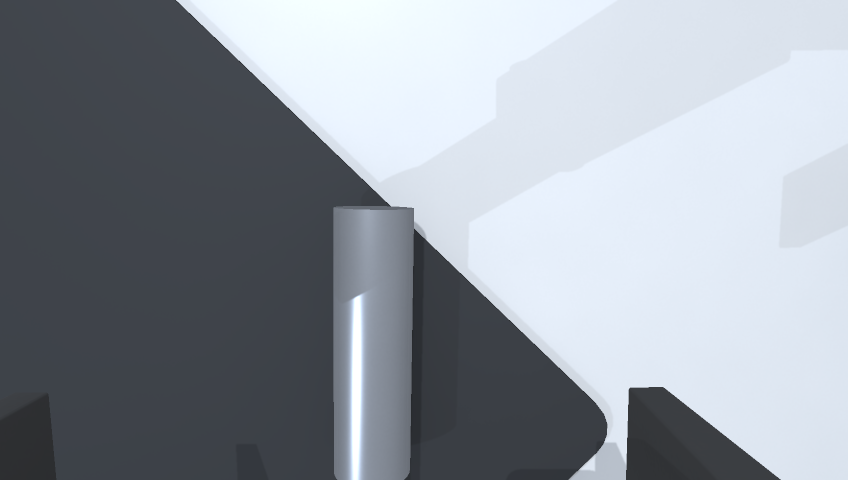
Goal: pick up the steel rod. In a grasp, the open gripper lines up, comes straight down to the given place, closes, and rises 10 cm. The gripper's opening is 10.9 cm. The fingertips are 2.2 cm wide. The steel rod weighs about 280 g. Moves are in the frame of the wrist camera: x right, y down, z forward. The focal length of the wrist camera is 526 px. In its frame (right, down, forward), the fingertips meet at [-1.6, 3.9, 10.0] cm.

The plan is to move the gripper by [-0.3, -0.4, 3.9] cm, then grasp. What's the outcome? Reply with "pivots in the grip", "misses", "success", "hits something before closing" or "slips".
misses
